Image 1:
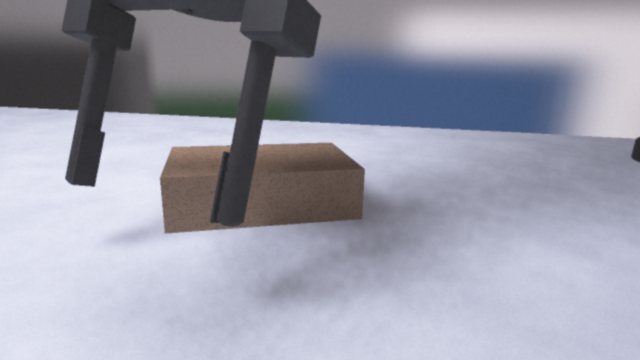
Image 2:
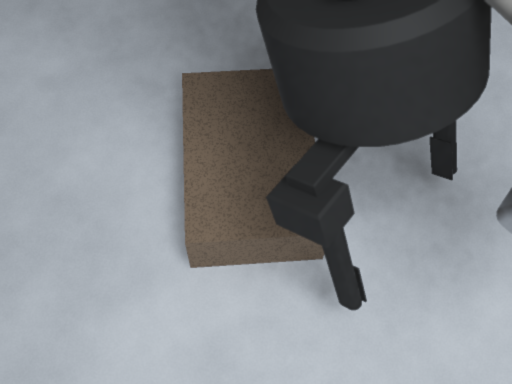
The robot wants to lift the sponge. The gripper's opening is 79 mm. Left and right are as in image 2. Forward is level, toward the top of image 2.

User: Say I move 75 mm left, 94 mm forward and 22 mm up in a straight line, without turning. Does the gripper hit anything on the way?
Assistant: No.
